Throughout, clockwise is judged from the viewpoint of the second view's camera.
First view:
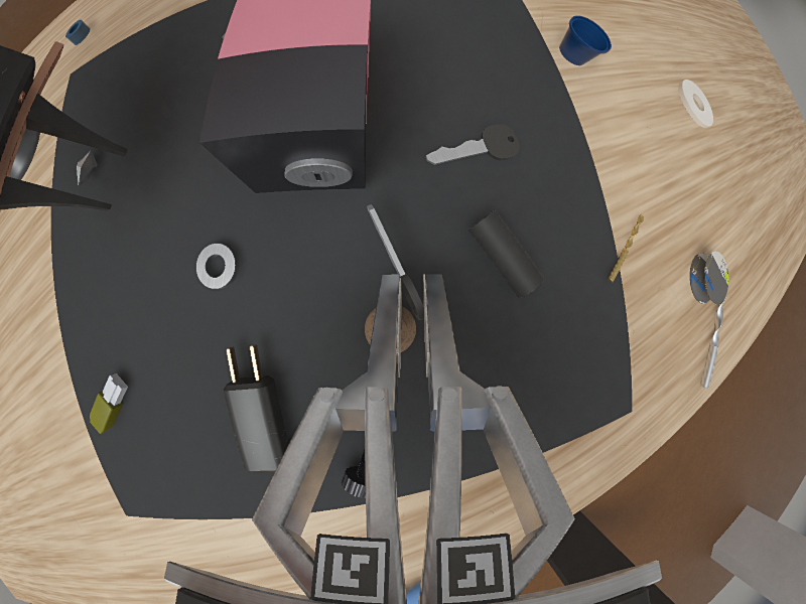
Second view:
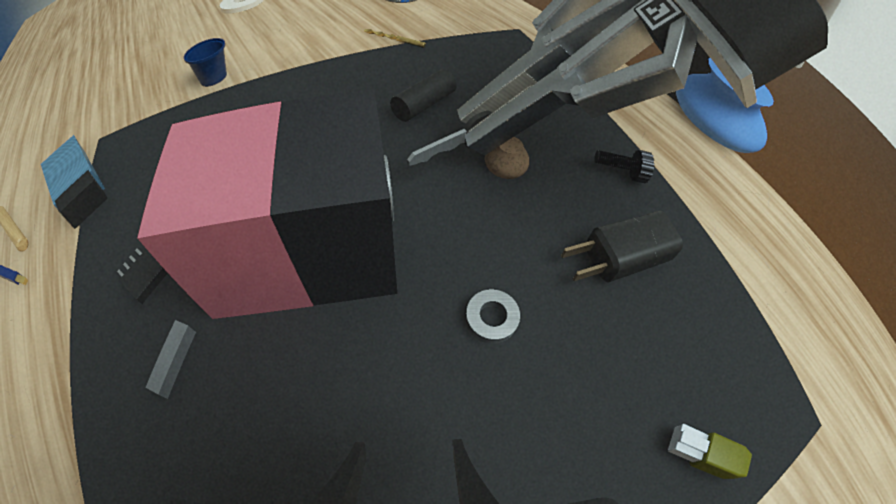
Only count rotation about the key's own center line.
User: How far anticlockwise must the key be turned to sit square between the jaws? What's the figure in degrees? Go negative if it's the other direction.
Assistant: -7
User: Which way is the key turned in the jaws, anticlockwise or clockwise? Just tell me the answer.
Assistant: Anticlockwise
